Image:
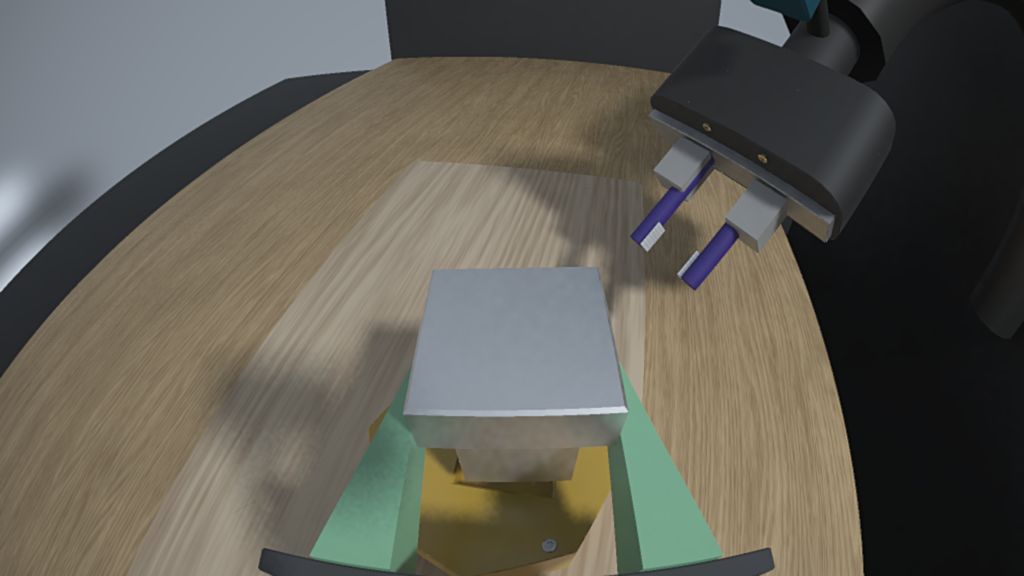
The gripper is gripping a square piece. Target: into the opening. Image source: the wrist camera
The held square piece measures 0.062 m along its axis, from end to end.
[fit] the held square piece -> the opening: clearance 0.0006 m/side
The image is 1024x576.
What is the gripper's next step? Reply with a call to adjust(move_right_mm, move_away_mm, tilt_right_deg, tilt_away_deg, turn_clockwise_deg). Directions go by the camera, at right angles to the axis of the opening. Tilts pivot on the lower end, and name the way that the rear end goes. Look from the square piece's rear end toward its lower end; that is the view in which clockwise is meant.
adjust(-3.4, 3.0, 1, 0, 9)
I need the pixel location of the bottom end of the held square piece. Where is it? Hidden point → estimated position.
(518, 437)
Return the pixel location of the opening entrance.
(510, 446)
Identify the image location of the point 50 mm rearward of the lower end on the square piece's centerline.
(516, 356)
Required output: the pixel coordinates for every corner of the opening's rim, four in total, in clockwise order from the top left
(473, 401), (561, 412), (552, 496), (453, 481)
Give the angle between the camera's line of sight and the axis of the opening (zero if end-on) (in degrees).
26 degrees
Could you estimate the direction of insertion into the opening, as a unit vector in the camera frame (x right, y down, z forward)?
[0.02, 0.74, 0.68]
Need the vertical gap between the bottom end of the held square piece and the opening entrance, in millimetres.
13.7 mm
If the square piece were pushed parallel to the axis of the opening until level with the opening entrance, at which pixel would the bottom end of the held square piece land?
(518, 452)
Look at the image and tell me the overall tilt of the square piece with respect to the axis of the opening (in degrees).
1 degree
